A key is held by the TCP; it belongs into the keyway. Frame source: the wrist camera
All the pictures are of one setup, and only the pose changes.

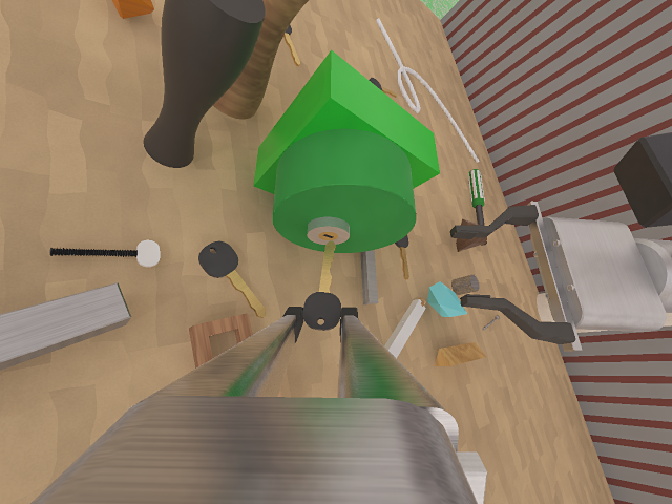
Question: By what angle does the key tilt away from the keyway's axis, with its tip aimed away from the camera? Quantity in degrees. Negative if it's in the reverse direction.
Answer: +4.9

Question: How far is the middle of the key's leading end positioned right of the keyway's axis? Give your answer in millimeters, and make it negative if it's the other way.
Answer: +2.0

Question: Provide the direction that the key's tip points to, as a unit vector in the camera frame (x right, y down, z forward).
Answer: [0.10, -0.89, 0.45]

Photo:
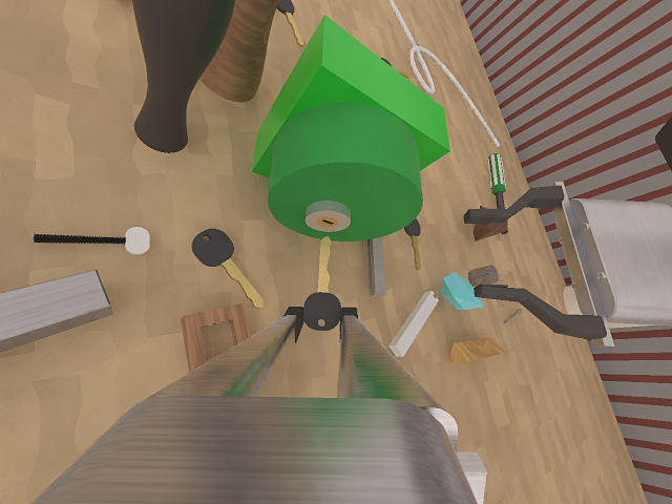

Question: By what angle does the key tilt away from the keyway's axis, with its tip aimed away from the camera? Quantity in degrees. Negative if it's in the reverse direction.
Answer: -1.9

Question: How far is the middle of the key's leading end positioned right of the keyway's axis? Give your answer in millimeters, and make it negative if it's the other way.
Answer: -0.6

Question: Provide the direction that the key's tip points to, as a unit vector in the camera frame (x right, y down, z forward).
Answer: [0.03, -0.94, 0.33]
